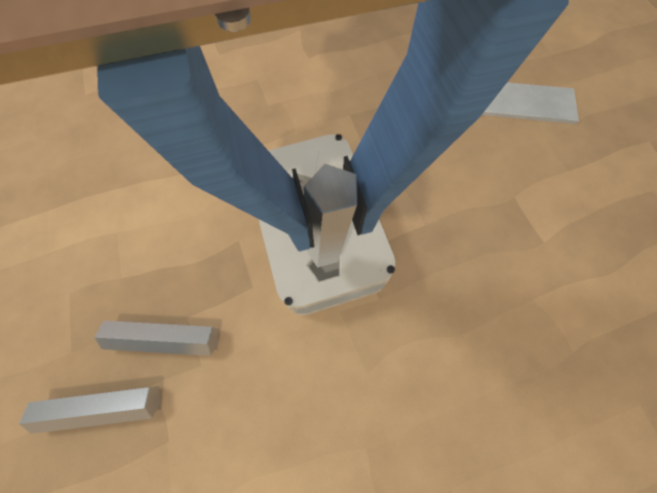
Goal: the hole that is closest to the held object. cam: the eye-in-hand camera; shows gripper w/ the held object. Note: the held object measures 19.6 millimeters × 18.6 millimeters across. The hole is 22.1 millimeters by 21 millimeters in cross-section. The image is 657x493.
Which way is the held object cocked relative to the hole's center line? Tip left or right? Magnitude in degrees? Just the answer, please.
Left, 4 degrees
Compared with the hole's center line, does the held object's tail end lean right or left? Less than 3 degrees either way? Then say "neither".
Right
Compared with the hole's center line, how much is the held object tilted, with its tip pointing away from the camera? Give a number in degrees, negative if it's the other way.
3
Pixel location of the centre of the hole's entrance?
(325, 264)
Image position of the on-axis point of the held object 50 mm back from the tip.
(328, 217)
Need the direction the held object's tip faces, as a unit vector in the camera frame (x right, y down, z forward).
[-0.06, 0.30, 0.95]
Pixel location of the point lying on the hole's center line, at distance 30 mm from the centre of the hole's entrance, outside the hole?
(323, 249)
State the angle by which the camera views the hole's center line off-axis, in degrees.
17 degrees
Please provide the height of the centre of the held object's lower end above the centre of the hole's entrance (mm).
25.7 mm
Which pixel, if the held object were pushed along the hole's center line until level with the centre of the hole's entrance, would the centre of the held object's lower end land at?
(325, 264)
